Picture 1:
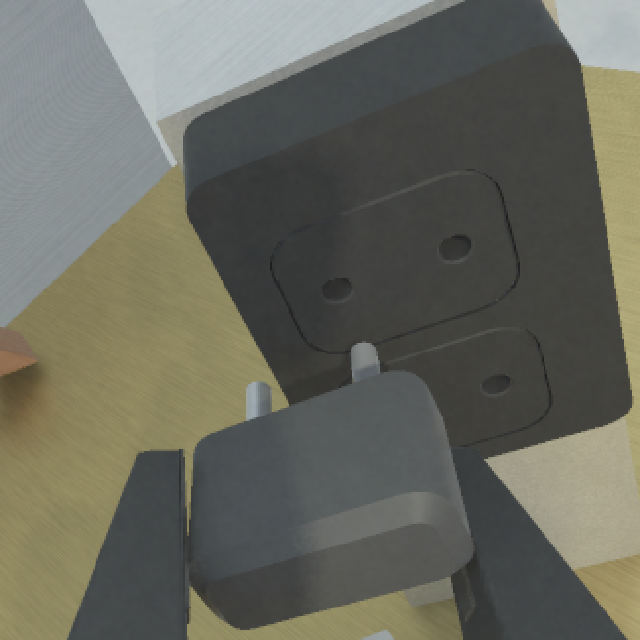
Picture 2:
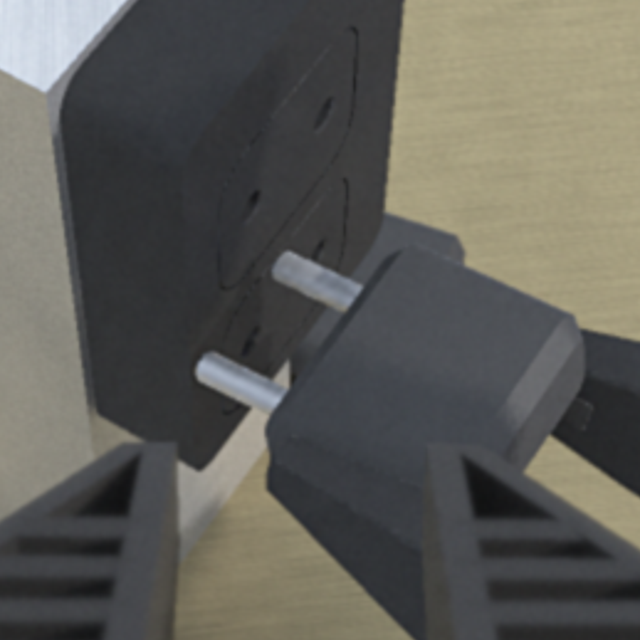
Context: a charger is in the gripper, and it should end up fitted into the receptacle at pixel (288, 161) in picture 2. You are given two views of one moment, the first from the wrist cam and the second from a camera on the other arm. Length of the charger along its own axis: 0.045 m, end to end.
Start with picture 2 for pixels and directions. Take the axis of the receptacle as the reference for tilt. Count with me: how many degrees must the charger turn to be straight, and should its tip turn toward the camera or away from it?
7.3 degrees, toward the camera.
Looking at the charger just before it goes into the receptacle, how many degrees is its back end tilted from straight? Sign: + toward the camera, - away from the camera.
+7.3°
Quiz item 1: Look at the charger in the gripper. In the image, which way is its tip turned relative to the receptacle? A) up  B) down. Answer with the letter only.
B
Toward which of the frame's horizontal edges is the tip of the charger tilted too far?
Toward the bottom edge
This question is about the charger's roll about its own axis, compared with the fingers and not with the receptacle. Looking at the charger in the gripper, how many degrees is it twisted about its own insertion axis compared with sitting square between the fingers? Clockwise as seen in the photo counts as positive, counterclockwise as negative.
-28.8°
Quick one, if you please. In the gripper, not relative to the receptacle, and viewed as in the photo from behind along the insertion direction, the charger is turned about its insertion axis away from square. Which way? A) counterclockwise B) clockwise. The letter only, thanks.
A
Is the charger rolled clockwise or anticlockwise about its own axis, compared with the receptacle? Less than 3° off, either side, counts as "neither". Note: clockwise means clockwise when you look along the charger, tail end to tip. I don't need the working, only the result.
Anticlockwise
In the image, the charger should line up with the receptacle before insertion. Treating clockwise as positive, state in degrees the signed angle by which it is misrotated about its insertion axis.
-4.1°
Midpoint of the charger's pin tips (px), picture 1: [309, 370]
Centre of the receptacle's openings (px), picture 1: [395, 270]
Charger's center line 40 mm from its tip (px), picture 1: [324, 550]
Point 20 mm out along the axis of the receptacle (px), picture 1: [420, 358]
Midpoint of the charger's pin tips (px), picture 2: [241, 314]
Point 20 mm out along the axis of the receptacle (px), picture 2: [413, 225]
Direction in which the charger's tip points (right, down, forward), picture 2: [-0.83, -0.44, 0.35]
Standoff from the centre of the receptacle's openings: 4.1 mm
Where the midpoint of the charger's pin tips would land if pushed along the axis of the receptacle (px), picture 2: [216, 300]
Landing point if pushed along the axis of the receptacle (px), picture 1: [306, 353]
